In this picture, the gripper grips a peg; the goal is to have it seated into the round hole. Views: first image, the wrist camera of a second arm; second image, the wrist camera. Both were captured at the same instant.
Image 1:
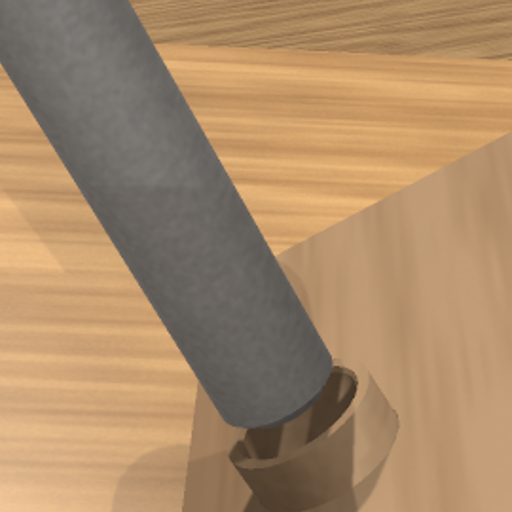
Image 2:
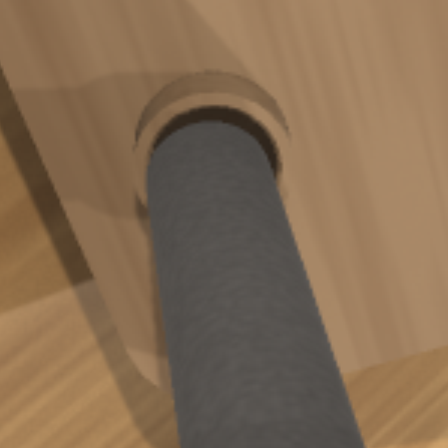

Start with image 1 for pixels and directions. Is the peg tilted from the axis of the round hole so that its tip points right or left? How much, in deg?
3° left
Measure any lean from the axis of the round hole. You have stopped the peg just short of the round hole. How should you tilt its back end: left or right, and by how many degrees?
Left, 3°
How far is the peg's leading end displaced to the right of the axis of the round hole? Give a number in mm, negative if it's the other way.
-0.3
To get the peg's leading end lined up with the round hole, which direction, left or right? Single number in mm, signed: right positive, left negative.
0.3
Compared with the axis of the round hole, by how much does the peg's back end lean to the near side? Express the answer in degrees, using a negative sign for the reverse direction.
4
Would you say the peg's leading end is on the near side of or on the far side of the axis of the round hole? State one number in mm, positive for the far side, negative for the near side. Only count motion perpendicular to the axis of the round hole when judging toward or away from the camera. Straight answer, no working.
0.8
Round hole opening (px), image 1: (297, 412)
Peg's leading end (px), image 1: (283, 398)
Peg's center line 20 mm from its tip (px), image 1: (193, 247)
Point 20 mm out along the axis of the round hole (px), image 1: (195, 263)
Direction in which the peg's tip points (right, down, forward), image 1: [0.47, 0.74, 0.49]
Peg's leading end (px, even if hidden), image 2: (206, 173)
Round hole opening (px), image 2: (213, 170)
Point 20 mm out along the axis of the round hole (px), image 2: (218, 261)
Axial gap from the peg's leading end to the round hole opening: 1.8 mm
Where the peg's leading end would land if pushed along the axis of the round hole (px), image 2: (206, 166)
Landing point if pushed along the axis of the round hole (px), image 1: (292, 411)
